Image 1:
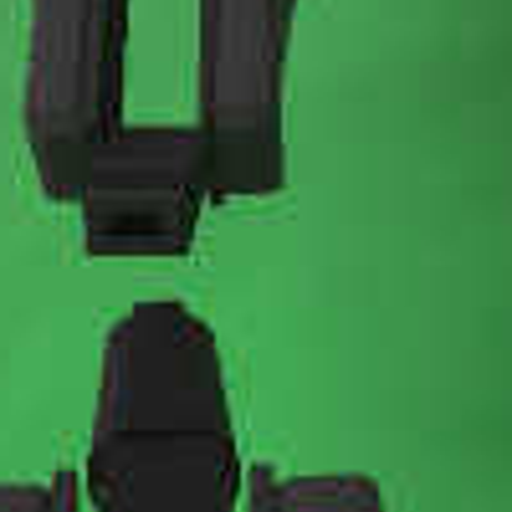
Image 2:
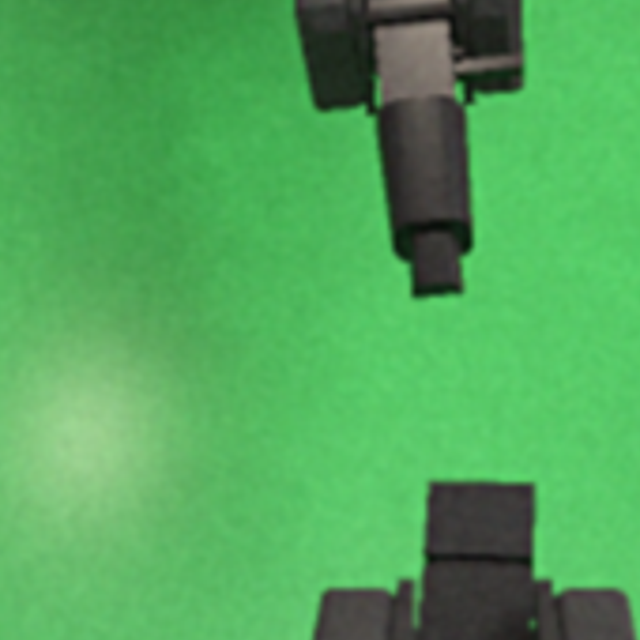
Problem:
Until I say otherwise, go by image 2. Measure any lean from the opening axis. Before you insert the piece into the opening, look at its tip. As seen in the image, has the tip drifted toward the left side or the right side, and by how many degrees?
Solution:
The right side, 7 degrees
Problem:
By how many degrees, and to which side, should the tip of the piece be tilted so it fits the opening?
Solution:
7° to the left
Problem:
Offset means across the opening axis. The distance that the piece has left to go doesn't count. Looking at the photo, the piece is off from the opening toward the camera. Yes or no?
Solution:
Yes
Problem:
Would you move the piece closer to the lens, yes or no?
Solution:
No
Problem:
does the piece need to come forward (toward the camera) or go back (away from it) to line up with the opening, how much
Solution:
back, 1.3 mm
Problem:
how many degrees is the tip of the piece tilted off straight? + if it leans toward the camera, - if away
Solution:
+3°
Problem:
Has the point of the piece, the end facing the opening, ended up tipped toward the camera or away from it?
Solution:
Toward the camera
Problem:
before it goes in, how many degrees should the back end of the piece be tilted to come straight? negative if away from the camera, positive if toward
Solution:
+3°
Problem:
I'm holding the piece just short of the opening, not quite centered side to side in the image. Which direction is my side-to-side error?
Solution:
Leftward.
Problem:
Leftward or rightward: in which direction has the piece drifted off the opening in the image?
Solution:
Leftward
